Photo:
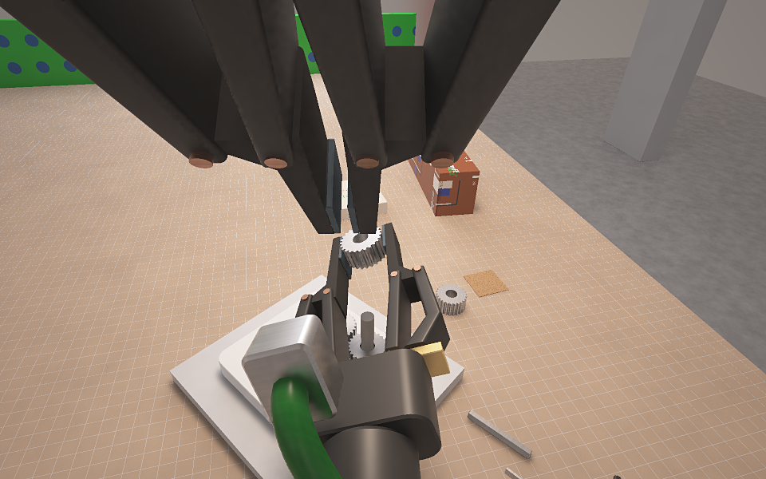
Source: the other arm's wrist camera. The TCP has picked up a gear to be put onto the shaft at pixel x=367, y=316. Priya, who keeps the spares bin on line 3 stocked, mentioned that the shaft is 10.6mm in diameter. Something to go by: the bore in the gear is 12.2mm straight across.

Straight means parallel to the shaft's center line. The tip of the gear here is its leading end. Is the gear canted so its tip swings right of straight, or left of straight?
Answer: Right
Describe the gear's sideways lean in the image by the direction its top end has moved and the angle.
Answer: Left, 18°
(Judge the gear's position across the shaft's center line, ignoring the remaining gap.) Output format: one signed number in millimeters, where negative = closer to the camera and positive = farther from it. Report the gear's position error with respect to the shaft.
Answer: 20.9
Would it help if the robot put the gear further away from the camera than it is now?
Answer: No
